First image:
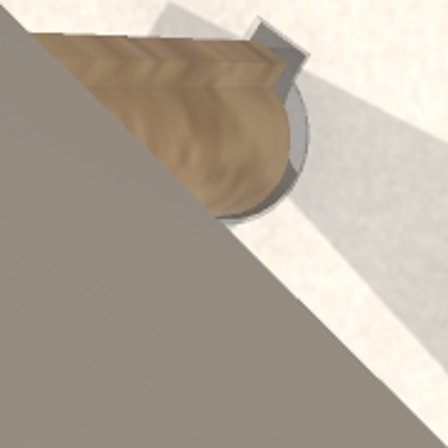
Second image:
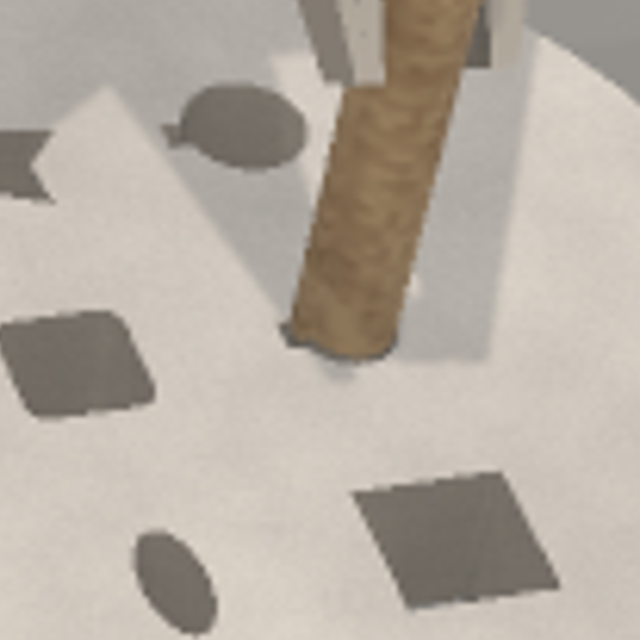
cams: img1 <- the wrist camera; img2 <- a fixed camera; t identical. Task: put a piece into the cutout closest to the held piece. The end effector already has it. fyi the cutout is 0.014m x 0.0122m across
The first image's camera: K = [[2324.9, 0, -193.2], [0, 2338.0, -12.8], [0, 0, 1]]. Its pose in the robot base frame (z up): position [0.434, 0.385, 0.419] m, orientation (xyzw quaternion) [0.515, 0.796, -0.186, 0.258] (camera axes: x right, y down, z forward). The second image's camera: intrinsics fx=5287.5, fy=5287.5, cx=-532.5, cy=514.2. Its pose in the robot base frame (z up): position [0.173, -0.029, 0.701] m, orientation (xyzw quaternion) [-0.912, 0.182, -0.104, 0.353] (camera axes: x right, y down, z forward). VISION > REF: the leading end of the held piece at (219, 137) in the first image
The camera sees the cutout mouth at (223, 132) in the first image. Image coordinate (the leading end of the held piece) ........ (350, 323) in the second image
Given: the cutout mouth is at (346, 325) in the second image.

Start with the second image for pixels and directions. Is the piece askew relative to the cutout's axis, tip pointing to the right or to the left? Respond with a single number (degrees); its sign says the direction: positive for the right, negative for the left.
0
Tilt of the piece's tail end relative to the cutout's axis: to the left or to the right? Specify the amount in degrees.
0°
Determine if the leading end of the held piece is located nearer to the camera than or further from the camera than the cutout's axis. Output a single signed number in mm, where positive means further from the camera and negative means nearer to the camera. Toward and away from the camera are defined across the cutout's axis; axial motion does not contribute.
0.2
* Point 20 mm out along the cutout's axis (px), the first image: (77, 138)
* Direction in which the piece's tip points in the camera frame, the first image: [0.60, 0.04, 0.80]
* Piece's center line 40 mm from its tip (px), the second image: (412, 69)
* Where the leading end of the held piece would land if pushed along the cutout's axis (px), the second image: (349, 325)
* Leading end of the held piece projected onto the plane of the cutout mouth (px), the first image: (220, 137)
